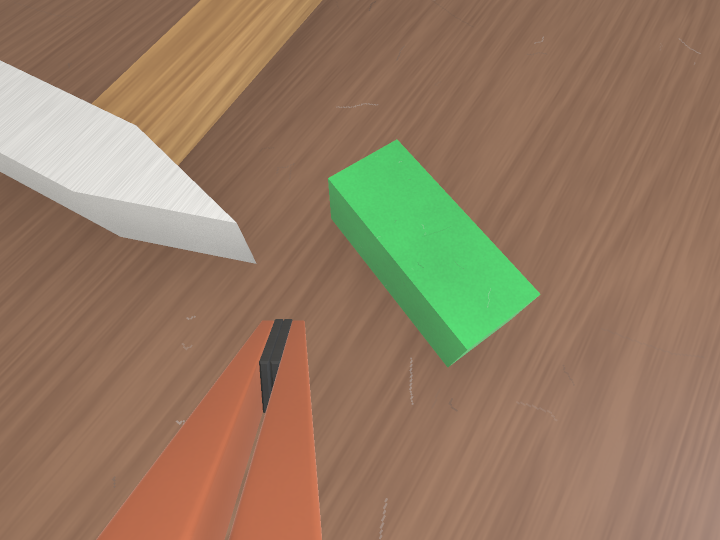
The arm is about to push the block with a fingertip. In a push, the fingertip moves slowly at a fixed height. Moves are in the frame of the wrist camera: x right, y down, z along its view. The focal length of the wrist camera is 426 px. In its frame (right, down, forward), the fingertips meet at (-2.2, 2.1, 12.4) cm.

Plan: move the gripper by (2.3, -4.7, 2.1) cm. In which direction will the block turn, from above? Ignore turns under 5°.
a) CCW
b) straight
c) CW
c

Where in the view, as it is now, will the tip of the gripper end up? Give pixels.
(362, 194)

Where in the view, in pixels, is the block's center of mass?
(421, 251)

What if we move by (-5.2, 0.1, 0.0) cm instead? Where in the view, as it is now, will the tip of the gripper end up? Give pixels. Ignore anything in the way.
(107, 345)

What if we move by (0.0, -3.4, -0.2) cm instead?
(284, 226)

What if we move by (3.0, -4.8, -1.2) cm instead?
(389, 167)
